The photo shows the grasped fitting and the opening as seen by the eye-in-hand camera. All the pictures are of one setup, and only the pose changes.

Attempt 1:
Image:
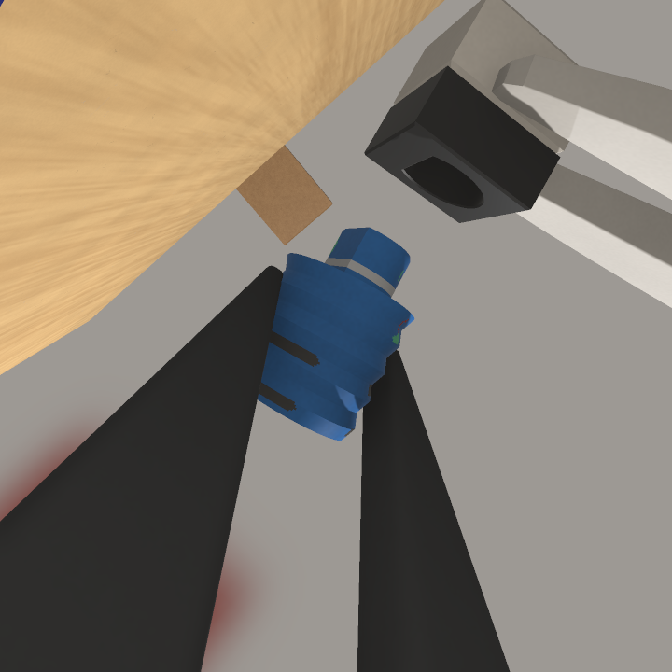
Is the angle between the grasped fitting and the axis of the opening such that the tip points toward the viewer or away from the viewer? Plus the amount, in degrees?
2 degrees toward
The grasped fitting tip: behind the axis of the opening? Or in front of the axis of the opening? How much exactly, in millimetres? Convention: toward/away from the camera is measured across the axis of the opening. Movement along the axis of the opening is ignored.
0.4 mm in front
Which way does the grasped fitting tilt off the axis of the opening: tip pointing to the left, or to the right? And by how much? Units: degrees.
1 degree left
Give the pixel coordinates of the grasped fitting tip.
(375, 239)
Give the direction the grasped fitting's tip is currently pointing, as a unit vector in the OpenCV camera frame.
[0.48, -0.88, 0.04]

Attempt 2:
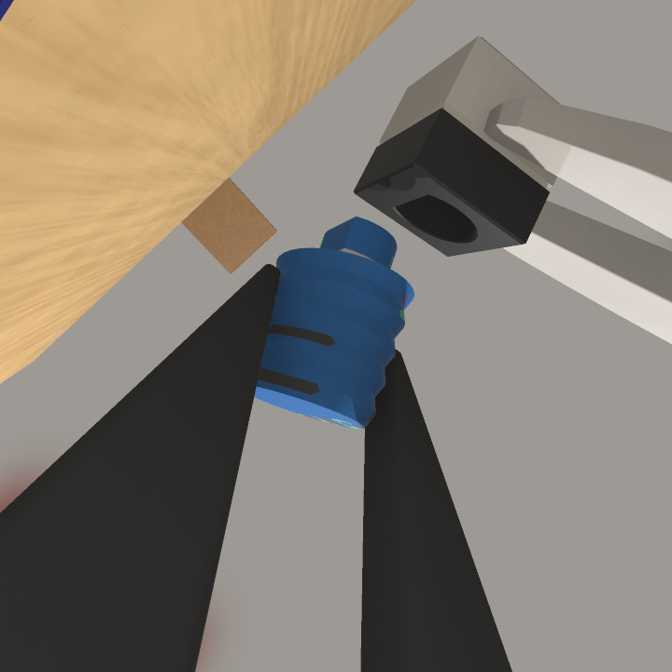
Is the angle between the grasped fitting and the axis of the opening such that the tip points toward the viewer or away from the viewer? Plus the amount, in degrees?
4 degrees away
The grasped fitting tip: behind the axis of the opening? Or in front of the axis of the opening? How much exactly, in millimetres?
0.9 mm behind
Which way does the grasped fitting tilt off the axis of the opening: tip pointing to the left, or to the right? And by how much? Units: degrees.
7 degrees left
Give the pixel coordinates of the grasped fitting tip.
(359, 233)
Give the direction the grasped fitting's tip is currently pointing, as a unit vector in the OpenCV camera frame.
[0.32, -0.92, 0.22]

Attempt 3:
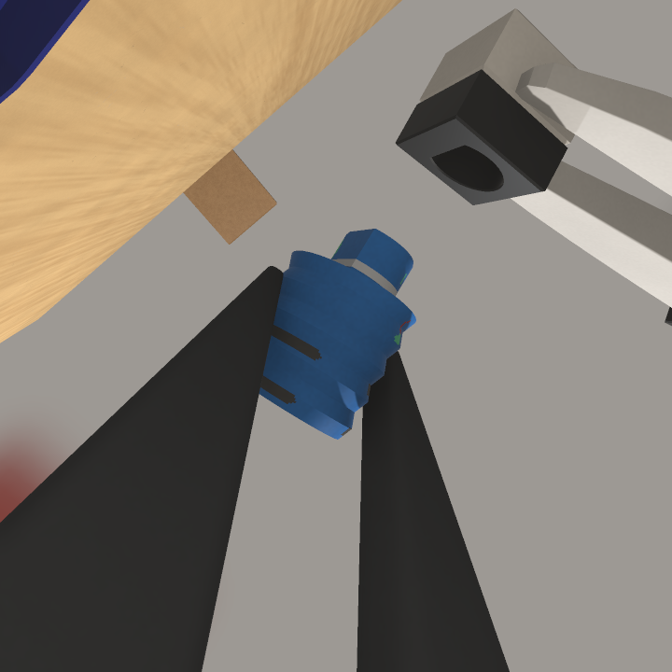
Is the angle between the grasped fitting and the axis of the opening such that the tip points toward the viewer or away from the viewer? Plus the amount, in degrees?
1 degree toward
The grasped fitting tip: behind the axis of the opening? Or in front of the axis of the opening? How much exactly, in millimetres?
15.2 mm in front
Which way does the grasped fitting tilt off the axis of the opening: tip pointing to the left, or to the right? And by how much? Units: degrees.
2 degrees right
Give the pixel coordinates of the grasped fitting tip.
(379, 243)
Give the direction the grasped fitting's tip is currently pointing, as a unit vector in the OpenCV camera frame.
[0.52, -0.85, 0.09]

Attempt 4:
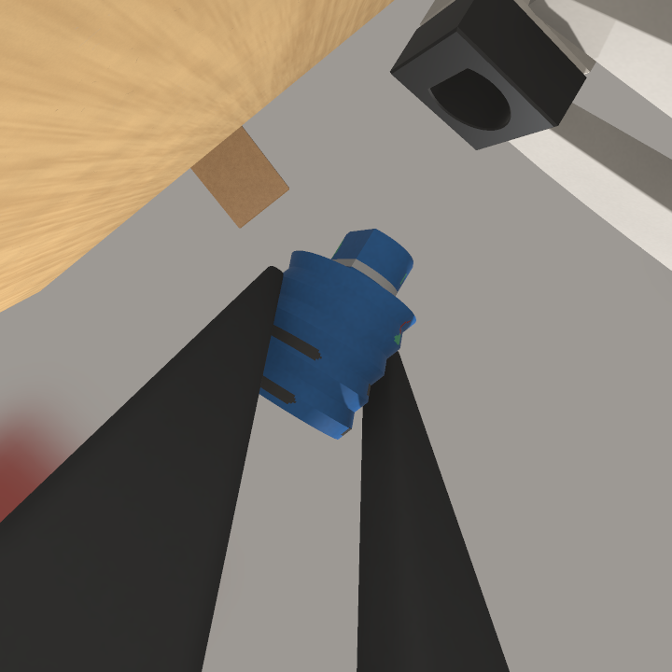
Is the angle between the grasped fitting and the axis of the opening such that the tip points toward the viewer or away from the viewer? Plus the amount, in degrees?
0 degrees
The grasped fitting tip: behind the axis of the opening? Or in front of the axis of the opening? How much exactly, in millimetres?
0.0 mm
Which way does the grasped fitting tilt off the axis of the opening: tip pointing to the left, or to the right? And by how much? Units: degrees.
0 degrees
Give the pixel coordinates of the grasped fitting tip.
(379, 243)
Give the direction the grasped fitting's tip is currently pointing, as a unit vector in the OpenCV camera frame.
[0.52, -0.85, 0.09]

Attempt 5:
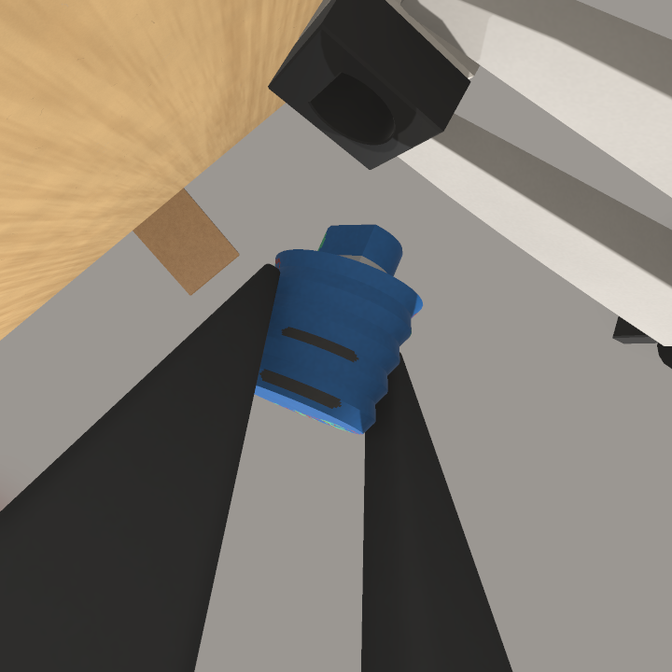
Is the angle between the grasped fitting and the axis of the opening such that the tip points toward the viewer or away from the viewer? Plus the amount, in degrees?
0 degrees
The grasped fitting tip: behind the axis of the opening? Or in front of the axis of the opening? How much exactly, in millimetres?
8.8 mm behind
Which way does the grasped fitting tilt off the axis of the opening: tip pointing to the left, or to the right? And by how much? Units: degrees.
5 degrees left
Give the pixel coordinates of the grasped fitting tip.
(366, 236)
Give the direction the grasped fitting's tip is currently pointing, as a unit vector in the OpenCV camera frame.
[0.39, -0.90, 0.20]

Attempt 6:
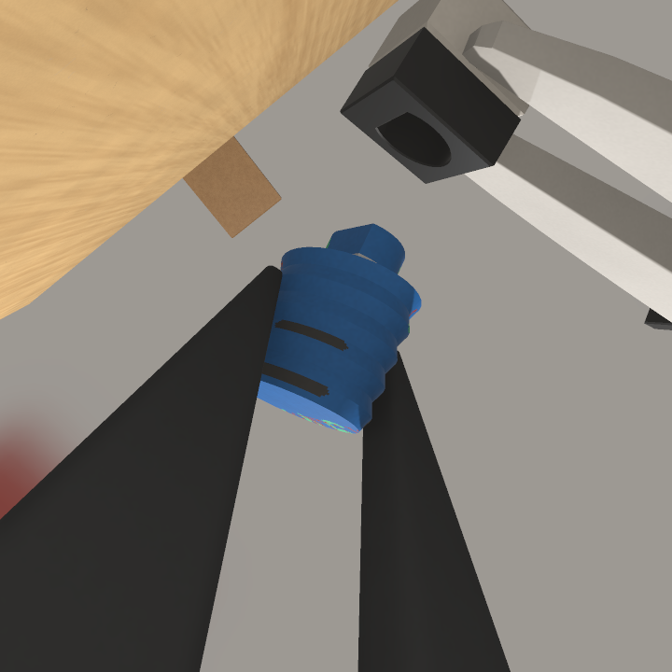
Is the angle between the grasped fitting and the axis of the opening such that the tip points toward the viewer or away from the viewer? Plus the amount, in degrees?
9 degrees away
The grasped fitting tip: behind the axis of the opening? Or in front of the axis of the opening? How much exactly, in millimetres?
3.7 mm in front
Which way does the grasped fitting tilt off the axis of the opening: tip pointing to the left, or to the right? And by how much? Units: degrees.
5 degrees left
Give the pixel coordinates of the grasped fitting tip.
(369, 239)
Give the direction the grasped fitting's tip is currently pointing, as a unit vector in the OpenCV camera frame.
[0.41, -0.87, 0.25]

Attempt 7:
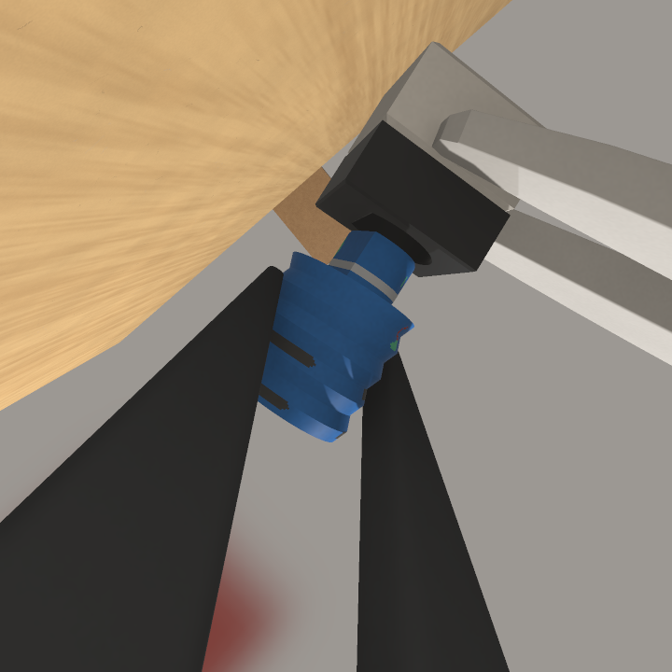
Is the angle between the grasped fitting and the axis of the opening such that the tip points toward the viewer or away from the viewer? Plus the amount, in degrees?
3 degrees toward
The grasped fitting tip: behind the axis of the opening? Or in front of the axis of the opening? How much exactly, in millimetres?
4.3 mm behind
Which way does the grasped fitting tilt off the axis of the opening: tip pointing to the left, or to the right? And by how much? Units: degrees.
1 degree right
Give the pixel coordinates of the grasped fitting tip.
(381, 243)
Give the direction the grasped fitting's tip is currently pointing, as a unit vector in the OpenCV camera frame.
[0.54, -0.84, 0.02]

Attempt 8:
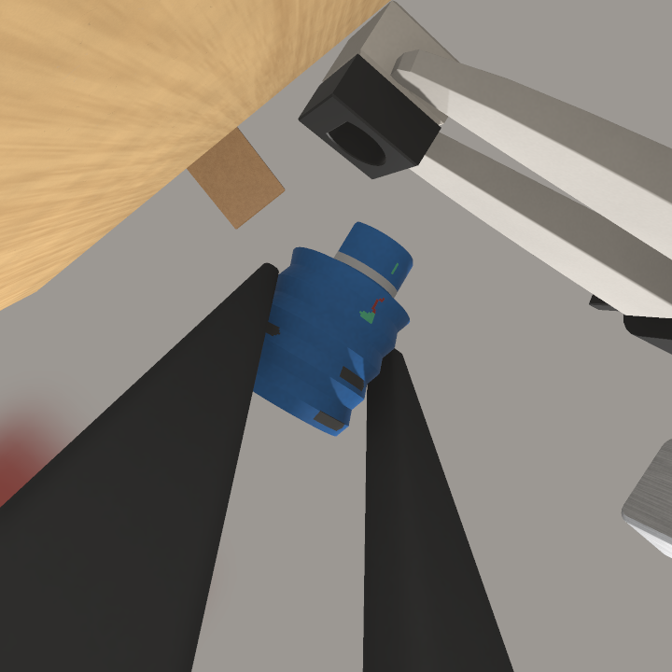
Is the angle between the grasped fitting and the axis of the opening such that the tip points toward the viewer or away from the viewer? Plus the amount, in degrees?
0 degrees
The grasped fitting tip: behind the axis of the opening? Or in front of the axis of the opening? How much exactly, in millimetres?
30.9 mm in front
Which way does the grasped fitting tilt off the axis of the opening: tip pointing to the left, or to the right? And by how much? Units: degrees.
1 degree left
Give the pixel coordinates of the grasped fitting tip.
(378, 242)
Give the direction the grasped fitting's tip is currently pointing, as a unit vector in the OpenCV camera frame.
[0.51, -0.86, 0.09]
